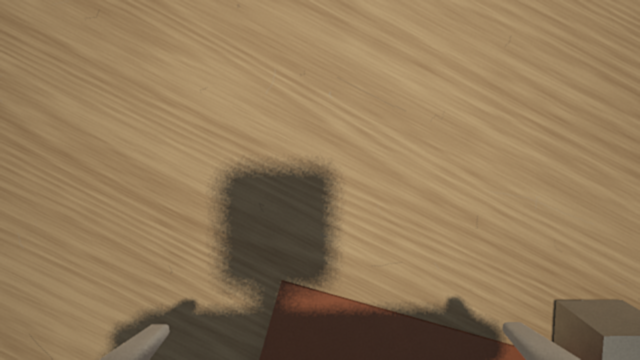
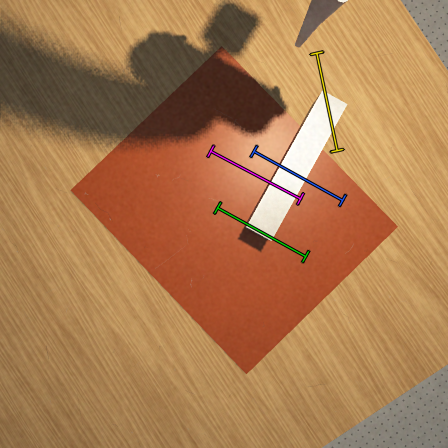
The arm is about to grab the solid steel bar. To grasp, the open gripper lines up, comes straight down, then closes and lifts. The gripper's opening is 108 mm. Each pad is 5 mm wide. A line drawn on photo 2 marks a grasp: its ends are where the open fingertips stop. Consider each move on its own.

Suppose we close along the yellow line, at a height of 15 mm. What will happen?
It slips out as the fingers close.

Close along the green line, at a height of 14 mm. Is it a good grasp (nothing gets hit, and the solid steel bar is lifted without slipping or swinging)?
No.

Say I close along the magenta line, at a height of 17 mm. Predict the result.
It swings in the fingers, since they grip too far from its center of mass.
